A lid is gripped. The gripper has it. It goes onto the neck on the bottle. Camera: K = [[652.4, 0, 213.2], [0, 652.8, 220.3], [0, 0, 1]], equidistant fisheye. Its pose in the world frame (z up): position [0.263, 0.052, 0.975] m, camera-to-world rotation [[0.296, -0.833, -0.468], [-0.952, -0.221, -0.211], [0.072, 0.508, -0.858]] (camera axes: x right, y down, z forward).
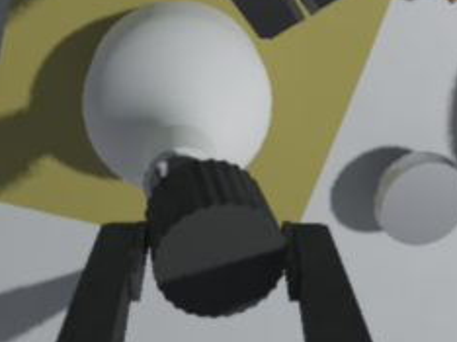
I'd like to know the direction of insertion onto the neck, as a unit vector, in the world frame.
[0.00, 0.00, -1.00]

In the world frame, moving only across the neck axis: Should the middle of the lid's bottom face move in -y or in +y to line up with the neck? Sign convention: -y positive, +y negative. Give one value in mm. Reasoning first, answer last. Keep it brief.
Move right ≈ -4.2 mm, along [0.36, -0.93, 0.00]
Move away from the camera ≈ -0.5 mm, along [-0.93, -0.36, 0.00]
y: -4.2 × -0.93 + -0.5 × -0.36 = 4.1 mm
Final answer: -4.1

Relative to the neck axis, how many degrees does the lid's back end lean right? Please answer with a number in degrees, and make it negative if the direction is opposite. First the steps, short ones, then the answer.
Leading end at (205, 213)
10 mm back along its center line: (213, 239)
If it were straight, that would be at (208, 239)
The difference has a component of 5.1 px right
At about 5.32 px/mm, that's 5.1 / 5.32 = 1.0 mm
Its back end leans asin(1.0 / 10) = 6° that way, so its leading end points left
Final answer: 6

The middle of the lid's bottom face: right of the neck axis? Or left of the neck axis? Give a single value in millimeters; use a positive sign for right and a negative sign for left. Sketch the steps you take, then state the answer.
Leading end at (205, 213), neck at (182, 184)
Gap along the axis ≈ 12.4 mm
Pushed straight on, it lands at (201, 184)
Its miss has a component of 19.4 px right
Scale that way ≈ 4.6 px/mm
Offset = 19.4 / 4.6 = 4.2 mm
Final answer: 4.2

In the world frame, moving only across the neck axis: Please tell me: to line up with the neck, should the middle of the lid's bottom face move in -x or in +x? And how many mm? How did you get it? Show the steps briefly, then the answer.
Move right ≈ -4.2 mm, along [0.36, -0.93, 0.00]
Move away from the camera ≈ -0.5 mm, along [-0.93, -0.36, 0.00]
x: -4.2 × 0.36 + -0.5 × -0.93 = -1.0 mm
Final answer: 1.0 mm -x

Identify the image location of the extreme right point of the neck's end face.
(221, 181)

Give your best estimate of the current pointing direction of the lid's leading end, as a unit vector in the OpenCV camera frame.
[-0.17, -0.50, 0.85]
